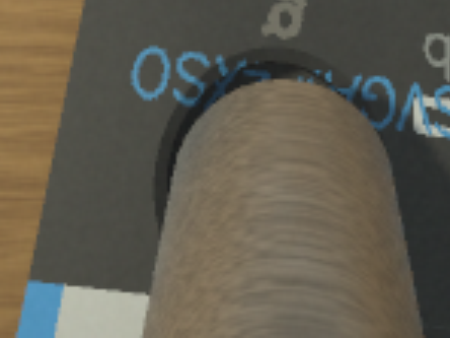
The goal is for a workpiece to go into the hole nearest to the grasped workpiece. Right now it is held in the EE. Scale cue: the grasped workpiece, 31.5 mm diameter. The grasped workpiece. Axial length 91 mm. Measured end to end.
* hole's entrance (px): x=274, y=178
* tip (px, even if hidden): x=282, y=181
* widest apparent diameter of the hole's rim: 250 px
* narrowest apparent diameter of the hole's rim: 211 px
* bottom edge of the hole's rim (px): x=273, y=310
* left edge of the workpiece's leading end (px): x=187, y=175
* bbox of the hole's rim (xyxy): [167, 60, 378, 310]

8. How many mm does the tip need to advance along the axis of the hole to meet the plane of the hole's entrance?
Hard to tell from nearly end-on: about 1 to 19 mm. A look from the side would settle it.
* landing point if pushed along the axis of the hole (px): x=273, y=178

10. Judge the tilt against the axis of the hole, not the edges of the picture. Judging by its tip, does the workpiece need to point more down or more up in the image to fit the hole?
down

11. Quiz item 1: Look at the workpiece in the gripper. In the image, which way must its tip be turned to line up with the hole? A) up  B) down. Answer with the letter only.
B

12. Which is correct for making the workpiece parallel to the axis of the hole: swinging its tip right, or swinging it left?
left

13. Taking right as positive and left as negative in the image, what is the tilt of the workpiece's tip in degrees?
6°
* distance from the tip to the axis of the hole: 0.1 mm
